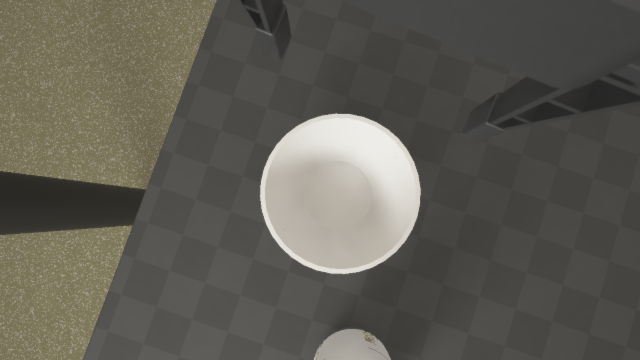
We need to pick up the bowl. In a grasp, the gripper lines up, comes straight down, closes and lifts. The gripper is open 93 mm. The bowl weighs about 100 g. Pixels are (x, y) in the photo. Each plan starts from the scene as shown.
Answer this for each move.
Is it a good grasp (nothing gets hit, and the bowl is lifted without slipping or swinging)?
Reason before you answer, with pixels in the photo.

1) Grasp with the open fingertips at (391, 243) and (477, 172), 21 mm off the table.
Way in: a finger hits the bowl at (389, 255).
Answer: No

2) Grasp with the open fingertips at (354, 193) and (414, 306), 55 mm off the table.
Way in: clear.
Between the pads: nothing. They close 5 mm short of it.
Answer: No
